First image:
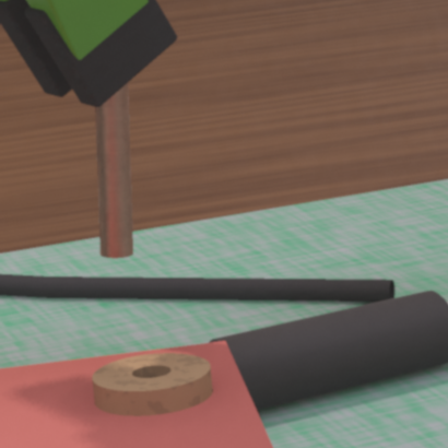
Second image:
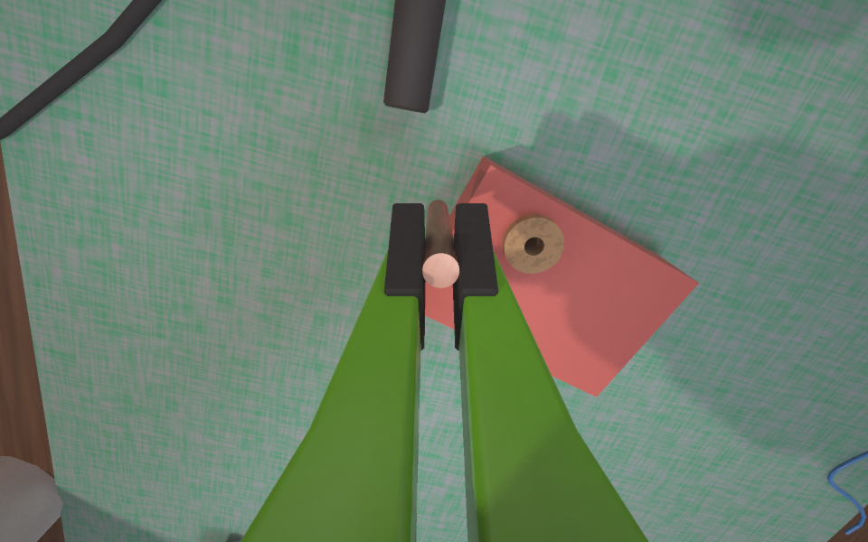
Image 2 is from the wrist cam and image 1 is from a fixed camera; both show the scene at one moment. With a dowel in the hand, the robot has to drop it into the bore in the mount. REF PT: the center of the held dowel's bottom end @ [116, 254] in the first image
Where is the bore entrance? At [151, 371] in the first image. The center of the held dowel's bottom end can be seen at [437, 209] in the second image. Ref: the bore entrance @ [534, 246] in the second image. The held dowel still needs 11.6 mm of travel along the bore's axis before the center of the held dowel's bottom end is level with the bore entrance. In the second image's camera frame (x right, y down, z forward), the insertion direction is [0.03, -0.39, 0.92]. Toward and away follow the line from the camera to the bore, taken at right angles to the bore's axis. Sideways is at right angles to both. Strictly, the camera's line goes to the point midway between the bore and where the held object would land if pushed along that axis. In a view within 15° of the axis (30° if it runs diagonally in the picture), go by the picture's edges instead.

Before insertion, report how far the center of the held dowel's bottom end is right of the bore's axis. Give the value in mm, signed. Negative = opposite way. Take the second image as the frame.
-24
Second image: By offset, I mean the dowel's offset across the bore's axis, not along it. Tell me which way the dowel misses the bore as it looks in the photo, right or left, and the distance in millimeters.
Left, 24 millimeters
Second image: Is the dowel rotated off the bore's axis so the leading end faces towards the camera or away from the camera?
Away
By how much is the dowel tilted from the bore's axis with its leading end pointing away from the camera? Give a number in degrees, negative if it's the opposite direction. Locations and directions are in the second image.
+3
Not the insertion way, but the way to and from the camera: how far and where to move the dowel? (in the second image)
26 mm farther from the camera
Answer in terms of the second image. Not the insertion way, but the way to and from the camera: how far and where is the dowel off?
26 mm too close to the camera
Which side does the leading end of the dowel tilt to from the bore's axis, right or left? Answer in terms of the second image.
Left
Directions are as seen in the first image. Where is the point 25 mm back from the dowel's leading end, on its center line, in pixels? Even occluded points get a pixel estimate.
[112, 118]
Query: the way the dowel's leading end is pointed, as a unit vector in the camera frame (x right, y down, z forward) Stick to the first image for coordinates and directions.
[-0.02, 0.97, 0.26]
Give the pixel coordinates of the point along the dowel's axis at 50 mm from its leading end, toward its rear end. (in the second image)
[440, 264]
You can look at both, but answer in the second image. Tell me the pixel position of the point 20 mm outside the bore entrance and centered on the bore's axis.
[549, 269]
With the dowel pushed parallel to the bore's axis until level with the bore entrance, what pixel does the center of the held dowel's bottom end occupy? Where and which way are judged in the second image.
[438, 200]
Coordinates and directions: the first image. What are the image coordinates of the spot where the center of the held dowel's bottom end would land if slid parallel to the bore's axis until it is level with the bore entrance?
[123, 314]
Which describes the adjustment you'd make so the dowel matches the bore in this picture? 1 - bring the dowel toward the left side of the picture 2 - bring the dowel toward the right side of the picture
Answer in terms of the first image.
2
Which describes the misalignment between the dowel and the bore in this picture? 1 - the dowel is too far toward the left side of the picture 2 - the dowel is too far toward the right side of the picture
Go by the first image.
1
